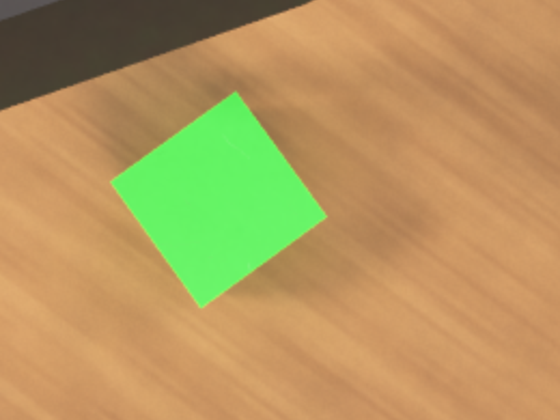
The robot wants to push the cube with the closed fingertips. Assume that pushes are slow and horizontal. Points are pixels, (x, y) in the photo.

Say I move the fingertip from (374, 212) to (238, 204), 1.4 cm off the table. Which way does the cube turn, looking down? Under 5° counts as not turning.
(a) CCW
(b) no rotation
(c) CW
c
